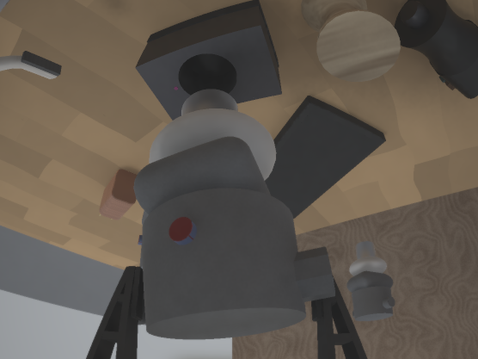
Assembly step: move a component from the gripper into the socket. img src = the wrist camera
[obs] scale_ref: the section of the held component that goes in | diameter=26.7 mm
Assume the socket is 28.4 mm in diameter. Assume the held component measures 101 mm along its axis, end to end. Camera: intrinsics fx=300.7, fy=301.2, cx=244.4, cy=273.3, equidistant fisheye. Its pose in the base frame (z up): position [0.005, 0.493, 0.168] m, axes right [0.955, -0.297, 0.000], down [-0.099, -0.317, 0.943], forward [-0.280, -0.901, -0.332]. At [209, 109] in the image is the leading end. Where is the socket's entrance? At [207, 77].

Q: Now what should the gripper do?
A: Swing the component's rear end 6 degrees left, pivoting on its leading end. Shift the component 3 mm left and 10 mm to the near side. Then guide it straight in.
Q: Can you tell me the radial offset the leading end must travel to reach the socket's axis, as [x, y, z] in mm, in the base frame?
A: [2.0, 10.2, 0.0]
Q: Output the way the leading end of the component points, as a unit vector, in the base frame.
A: [-0.10, 0.03, -0.99]
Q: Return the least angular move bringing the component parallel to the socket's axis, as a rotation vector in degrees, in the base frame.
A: [-2, -6, 0]
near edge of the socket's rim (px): [211, 53]
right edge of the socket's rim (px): [236, 81]
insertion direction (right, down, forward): [0.00, -0.94, 0.33]
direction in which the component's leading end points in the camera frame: [-0.11, -0.94, 0.33]
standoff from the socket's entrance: 13 mm
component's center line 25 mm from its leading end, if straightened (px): [205, 146]
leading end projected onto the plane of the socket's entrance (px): [211, 93]
